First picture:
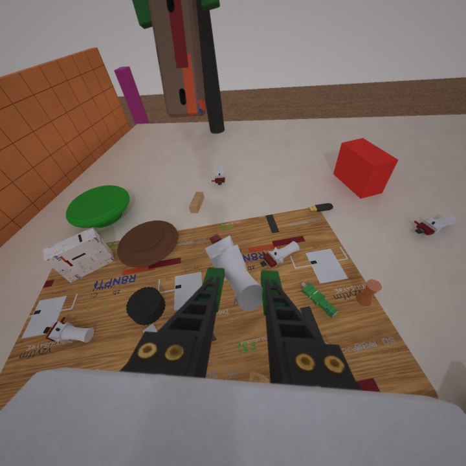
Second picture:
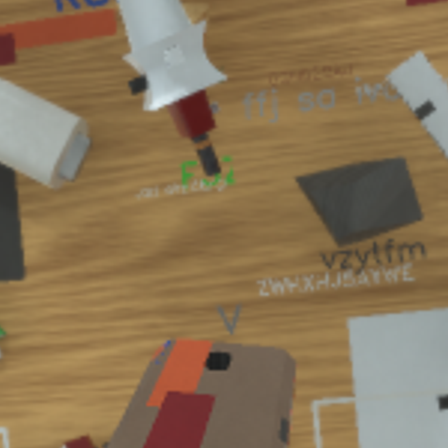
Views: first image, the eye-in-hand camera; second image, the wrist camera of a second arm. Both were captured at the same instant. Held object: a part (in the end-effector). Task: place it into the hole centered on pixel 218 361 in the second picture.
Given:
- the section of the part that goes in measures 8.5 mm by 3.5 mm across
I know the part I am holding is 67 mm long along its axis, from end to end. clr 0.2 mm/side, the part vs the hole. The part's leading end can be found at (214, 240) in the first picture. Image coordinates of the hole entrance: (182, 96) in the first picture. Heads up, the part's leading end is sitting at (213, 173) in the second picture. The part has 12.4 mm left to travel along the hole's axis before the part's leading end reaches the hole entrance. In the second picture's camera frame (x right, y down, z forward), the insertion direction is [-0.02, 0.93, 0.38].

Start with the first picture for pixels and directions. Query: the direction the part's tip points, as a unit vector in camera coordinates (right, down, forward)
[-0.36, -0.41, 0.84]
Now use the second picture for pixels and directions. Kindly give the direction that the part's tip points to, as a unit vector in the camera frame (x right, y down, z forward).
[0.39, 0.88, 0.27]
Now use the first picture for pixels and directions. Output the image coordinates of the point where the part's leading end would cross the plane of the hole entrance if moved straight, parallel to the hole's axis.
(216, 233)
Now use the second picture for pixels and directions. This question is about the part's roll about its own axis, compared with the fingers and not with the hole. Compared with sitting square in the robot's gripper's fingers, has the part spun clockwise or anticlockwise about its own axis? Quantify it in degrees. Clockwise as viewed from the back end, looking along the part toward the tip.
21.1° anticlockwise
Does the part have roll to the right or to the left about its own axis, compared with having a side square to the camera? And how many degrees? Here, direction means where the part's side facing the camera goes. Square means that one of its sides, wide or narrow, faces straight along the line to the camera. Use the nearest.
Can't tell exactly from this view: probably between 25.0° left and 13.0° right. A closer look or another angle would help.
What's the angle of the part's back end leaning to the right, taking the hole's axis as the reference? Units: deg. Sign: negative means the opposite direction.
-24.3
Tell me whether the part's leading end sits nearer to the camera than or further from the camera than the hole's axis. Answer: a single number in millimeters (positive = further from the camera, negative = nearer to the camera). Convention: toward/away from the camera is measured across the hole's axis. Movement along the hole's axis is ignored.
98
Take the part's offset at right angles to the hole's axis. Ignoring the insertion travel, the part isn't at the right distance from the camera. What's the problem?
It's too far from the camera.
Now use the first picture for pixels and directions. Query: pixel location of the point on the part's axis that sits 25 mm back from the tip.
(225, 257)
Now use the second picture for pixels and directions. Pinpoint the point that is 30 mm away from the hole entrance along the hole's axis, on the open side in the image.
(229, 175)
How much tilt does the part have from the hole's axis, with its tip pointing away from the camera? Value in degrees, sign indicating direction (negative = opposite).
-2.5
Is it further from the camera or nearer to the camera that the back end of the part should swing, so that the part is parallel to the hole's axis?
nearer
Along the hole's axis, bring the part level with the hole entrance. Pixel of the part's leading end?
(210, 223)
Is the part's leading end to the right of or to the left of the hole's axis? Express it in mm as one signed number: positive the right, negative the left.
-3
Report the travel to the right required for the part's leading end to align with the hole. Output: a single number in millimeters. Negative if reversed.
3
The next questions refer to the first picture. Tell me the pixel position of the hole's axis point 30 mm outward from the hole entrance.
(167, 92)
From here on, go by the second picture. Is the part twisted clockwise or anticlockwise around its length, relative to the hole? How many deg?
16.9° anticlockwise
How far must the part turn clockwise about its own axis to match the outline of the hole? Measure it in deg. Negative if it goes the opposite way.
16.9
